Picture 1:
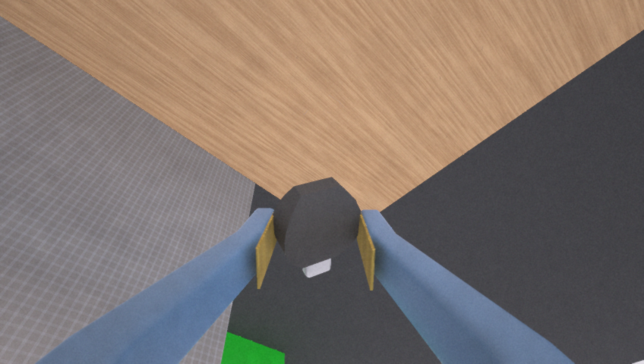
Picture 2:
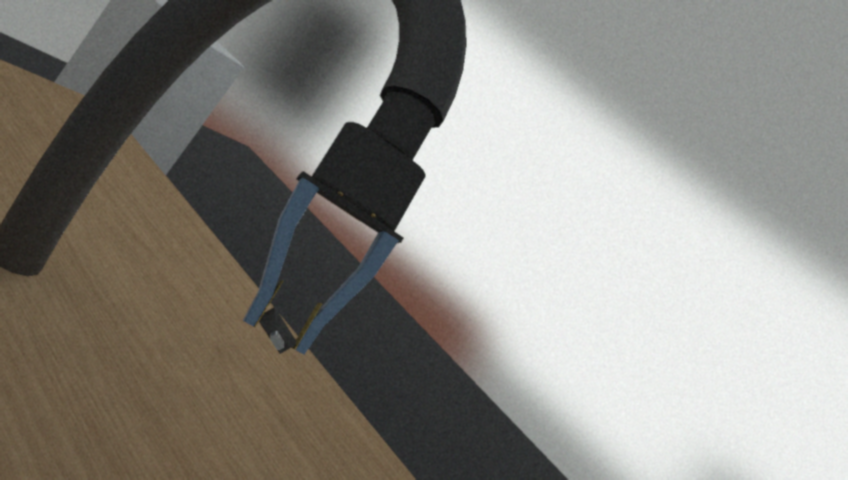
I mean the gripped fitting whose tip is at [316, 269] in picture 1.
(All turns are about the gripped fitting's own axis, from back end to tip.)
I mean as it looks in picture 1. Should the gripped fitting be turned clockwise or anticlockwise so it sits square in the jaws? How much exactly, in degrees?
clockwise, 27.1°
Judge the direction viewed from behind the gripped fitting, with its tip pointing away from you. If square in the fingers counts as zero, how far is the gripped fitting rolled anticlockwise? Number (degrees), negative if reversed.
+27.1
